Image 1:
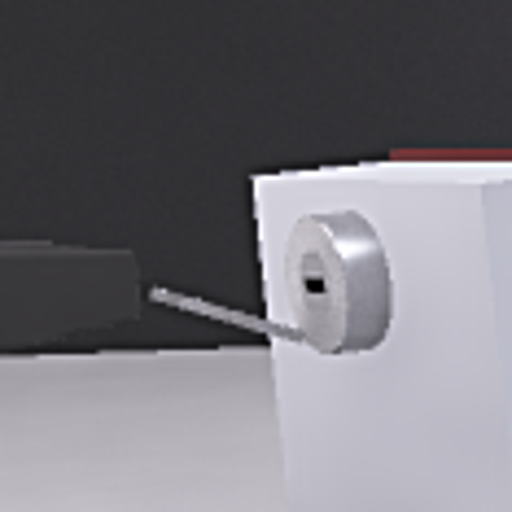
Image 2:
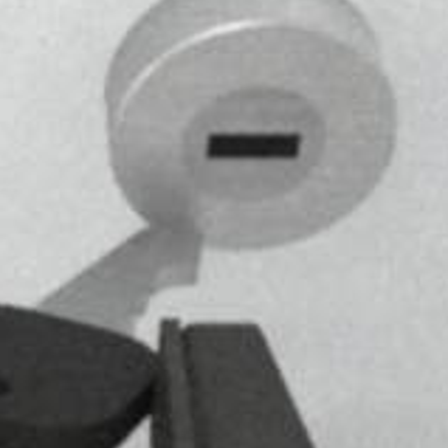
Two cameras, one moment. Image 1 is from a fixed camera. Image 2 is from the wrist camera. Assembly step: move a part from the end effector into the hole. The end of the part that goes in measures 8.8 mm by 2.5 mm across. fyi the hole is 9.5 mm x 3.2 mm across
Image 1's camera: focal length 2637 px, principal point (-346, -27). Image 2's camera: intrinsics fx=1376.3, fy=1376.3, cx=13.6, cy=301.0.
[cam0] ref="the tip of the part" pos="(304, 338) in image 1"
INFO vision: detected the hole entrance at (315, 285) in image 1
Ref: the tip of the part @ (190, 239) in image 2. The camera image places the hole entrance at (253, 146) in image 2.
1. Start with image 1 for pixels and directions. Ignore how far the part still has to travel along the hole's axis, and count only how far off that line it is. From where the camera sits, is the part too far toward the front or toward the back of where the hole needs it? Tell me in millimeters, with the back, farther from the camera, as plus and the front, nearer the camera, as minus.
+6.8 mm
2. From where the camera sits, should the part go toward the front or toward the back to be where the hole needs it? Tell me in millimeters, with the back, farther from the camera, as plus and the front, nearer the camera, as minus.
-6.8 mm
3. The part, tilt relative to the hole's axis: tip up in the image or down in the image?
Down
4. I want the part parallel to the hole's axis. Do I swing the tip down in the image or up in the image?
Up
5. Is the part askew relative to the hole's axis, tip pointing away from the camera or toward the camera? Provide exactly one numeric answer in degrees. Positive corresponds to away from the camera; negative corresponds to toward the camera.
-25
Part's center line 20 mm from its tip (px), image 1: (212, 310)
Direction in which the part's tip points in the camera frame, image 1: [0.93, 0.26, -0.27]
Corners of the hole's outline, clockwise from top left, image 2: (208, 133), (301, 133), (297, 158), (205, 158)
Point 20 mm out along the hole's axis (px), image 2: (280, 276)
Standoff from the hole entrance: 1.2 mm
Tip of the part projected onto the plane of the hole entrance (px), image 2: (189, 232)
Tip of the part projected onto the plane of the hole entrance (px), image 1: (309, 338)
